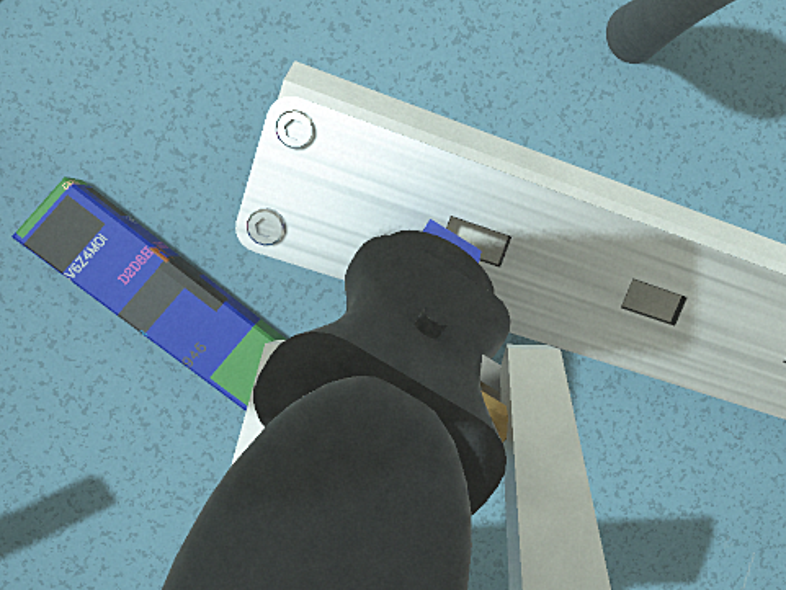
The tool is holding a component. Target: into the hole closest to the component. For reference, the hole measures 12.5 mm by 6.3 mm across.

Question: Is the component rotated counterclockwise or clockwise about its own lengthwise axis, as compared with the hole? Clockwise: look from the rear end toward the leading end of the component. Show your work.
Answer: Across its leading end, its midline runs from [429, 229] to [470, 255]
Matched to the hole, that would run from [427, 234] to [472, 251]
So it's rolled about 12° clockwise
Answer: Clockwise

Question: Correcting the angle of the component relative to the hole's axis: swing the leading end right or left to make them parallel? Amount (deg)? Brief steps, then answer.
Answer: Leading end at [450, 242]
50 mm back along its center line: [408, 356]
If it were straight, that would be at [486, 324]
The difference has a component of 78.2 px left
At about 8.78 px/mm, that's 78.2 / 8.78 = 8.9 mm
Its rear end leans asin(8.9 / 50) = 10° that way, so its leading end points right
Answer: 10 degrees left

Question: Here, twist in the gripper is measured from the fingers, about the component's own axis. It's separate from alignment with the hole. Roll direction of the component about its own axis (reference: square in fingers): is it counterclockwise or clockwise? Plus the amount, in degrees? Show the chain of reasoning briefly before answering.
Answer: Across its leading end, its midline runs from [429, 229] to [470, 255]
Square in the fingers, that would run from [426, 241] to [474, 244]
So it's rolled about 29° clockwise
Answer: 29 degrees clockwise

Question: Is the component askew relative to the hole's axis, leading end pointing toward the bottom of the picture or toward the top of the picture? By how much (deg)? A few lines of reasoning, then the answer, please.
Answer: Leading end at [450, 242]
50 mm back along its center line: [408, 356]
If it were straight, that would be at [486, 324]
The difference has a component of 31.8 px toward the bottom of the picture
At about 8.34 px/mm, that's 31.8 / 8.34 = 3.8 mm
Its rear end leans asin(3.8 / 50) = 4° that way, so its leading end points toward the top of the picture
Answer: 4 degrees up

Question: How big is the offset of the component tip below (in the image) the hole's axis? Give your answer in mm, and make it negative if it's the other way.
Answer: -1.2

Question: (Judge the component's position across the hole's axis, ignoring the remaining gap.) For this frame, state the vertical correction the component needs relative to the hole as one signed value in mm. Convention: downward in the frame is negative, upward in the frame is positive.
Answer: -1.2 mm
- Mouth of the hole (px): [475, 241]
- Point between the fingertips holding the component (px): [415, 355]
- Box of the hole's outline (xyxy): [440, 216, 510, 266]
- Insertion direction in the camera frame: [-0.12, -0.25, 0.96]
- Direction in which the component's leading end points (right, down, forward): [0.06, -0.32, 0.95]
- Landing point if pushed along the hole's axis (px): [447, 236]
